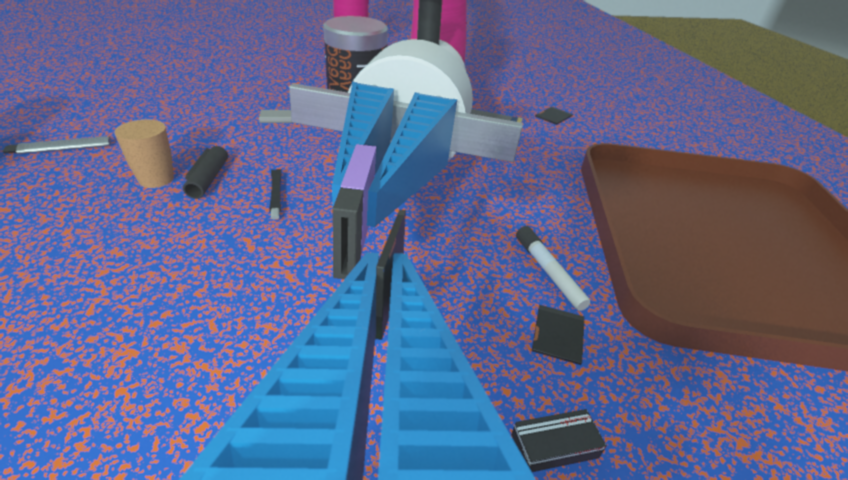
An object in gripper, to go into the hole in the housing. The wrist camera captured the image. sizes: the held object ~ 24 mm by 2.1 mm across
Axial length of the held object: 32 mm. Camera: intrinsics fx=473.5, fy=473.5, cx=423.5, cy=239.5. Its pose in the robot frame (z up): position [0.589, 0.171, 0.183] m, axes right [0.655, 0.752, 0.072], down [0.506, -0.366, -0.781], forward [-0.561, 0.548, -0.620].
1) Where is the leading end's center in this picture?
[401, 243]

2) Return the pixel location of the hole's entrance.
[344, 247]

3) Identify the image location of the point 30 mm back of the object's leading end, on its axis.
[380, 300]

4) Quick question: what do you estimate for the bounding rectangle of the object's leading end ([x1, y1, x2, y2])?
[396, 209, 406, 274]

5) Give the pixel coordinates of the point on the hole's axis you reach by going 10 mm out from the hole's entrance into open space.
[338, 266]

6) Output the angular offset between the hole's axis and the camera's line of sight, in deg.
39 degrees

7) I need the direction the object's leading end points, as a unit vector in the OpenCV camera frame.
[0.14, -0.50, 0.85]

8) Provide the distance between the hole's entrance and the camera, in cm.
16.2 cm

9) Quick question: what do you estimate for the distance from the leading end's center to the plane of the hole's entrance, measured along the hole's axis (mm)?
5.7 mm

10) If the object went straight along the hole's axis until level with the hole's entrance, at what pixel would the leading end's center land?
[402, 232]

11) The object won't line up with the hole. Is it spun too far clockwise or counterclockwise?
It's spun 3° too far counterclockwise.

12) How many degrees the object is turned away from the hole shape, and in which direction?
3° counterclockwise

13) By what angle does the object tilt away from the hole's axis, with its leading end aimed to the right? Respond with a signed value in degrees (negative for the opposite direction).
7

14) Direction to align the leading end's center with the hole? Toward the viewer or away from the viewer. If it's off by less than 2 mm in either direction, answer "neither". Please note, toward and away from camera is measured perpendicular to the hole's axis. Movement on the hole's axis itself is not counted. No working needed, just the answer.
Away

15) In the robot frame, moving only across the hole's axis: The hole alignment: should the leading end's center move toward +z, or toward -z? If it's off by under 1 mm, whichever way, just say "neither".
-z

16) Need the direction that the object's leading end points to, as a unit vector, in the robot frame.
[-0.64, 0.75, -0.13]

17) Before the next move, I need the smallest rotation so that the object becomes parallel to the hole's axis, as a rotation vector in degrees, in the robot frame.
[4, 4, 6]
